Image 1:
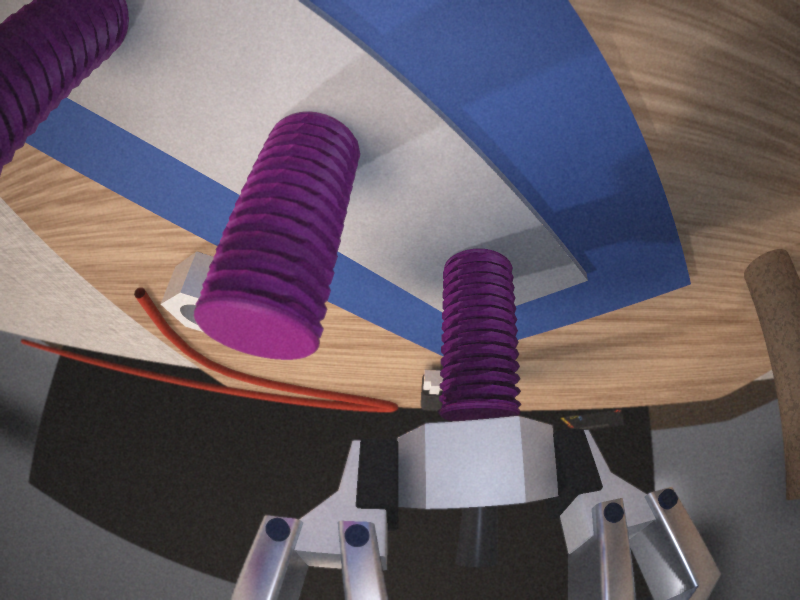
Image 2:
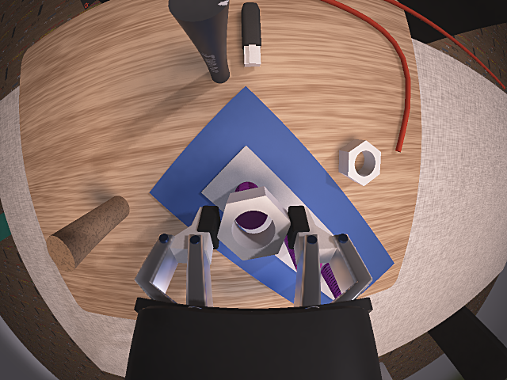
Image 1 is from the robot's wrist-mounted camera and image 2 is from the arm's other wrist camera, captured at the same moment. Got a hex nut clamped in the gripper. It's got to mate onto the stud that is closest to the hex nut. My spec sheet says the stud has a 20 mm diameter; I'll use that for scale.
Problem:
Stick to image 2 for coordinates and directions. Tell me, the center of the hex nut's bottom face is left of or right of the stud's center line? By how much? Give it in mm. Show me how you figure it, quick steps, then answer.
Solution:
Leading end at (253, 216), stud at (251, 214)
Gap along the axis ≈ 3.8 mm
Pushed straight on, it lands at (253, 214)
Its miss has a component of 2.0 px right
Scale that way ≈ 1.75 px/mm
Offset = 2.0 / 1.75 = 1.1 mm
Final answer: right, 1.1 mm
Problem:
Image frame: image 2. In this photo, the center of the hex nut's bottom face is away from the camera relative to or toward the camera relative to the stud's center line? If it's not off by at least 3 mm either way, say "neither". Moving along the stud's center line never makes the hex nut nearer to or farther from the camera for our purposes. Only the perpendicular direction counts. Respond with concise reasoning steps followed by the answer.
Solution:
Image 2: leading end at (253, 216), stud at (251, 214)
Image 1: leading end at (474, 432), stud at (479, 416)
Let g be the gap along the axis, d the offset away from image 2's camera, and s the offset to the right in image 2
s ≈ 1.1 mm
In image 2 it looks 1.2 mm out along the axis: 0.39 g + 0.92 d - 0.01 s = 1.2
In image 1 it looks 3.8 mm out along the axis: 0.98 g - 0.21 d - 0.01 s = 3.8
Solving: g = 3.8 mm, d = -0.3 mm
Final answer: neither
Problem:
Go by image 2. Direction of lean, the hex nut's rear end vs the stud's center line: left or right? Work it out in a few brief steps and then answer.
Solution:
Leading end at (253, 216)
10 mm back along its center line: (253, 224)
If it were straight, that would be at (255, 224)
The difference has a component of 1.5 px left
At about 1.96 px/mm, that's 1.5 / 1.96 = 0.8 mm
Its rear end leans asin(0.8 / 10) = 5° that way, so its leading end points right
Final answer: left
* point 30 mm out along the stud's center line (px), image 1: (474, 543)
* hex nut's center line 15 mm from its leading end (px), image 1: (477, 495)
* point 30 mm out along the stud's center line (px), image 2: (255, 240)
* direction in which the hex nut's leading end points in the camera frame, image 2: [0.00, -0.28, 0.96]
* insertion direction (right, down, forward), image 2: [-0.08, -0.27, 0.96]
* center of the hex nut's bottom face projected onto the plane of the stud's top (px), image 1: (474, 417)
